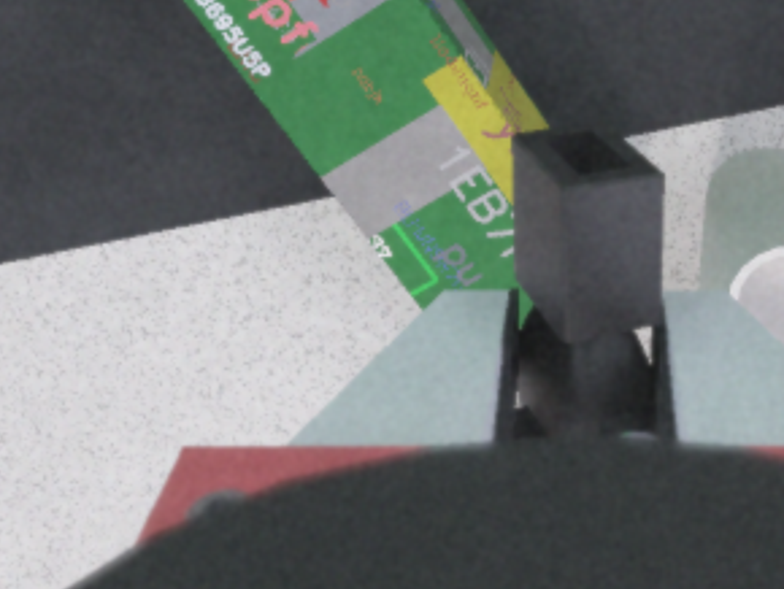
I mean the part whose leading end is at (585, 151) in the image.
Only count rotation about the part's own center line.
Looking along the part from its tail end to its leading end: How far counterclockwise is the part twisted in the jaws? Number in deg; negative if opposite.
-21.4

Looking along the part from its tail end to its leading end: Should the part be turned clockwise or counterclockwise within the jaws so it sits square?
counterclockwise

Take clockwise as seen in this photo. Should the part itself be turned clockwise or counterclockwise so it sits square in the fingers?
clockwise
